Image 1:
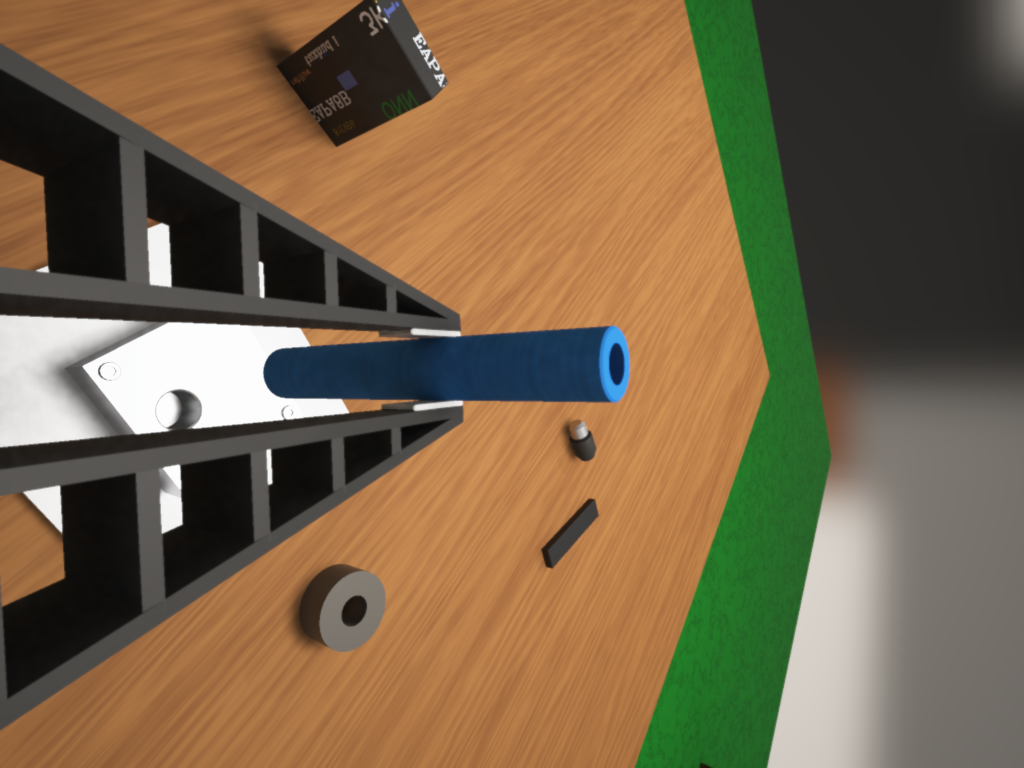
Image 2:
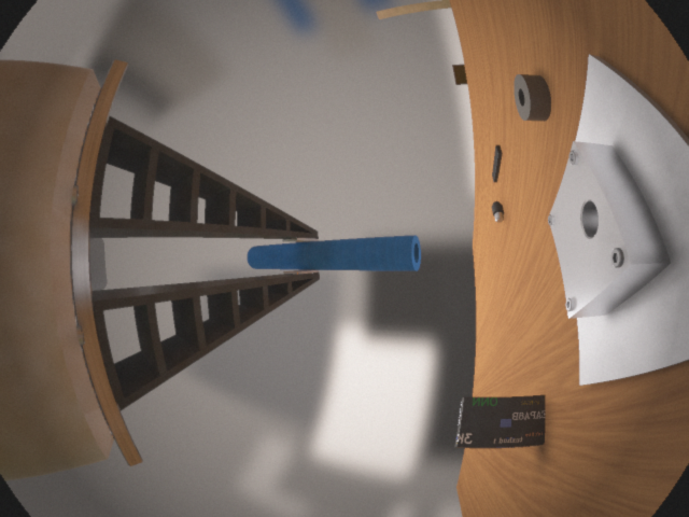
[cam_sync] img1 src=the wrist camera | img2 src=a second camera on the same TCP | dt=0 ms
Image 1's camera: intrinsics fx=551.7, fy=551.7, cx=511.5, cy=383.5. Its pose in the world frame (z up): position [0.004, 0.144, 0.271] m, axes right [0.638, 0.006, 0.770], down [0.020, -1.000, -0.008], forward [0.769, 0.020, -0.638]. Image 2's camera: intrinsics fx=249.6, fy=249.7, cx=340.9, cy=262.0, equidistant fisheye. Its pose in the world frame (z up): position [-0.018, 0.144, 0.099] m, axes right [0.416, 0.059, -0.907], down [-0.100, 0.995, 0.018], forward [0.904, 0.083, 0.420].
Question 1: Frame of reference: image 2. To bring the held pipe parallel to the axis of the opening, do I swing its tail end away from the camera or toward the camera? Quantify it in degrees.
toward, 7°
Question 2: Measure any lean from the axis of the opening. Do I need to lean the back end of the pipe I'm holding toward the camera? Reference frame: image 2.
Yes.
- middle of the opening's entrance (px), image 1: [179, 410]
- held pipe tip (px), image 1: [285, 373]
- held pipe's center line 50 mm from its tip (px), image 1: [410, 369]
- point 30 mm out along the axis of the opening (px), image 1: [211, 412]
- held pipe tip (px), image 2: [416, 253]
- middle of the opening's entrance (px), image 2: [589, 219]
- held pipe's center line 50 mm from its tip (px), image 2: [321, 255]
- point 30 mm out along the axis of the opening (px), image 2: [531, 218]
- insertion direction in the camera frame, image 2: [0.91, -0.02, -0.42]
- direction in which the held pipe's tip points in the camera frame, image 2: [0.85, -0.01, -0.53]
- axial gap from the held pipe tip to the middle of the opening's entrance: 80.9 mm
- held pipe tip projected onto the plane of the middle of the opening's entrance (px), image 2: [589, 249]
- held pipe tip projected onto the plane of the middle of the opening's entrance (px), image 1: [181, 377]
